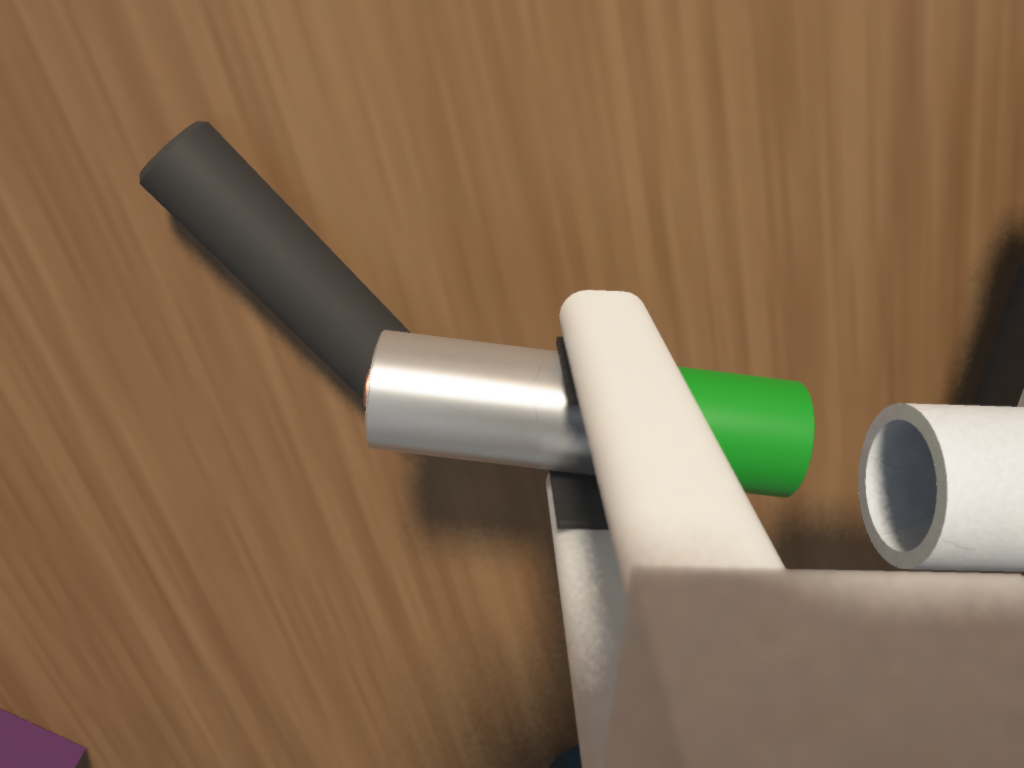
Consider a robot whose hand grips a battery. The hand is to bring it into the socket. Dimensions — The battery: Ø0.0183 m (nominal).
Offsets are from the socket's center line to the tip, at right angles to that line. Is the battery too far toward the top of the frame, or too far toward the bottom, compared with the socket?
Too far toward the top
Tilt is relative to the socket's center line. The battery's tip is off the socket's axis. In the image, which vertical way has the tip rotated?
Down
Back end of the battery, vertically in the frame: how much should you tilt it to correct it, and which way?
5°, down
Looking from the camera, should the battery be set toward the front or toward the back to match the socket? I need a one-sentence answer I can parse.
It should be set toward the front.
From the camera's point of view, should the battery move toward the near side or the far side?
Toward the near side.
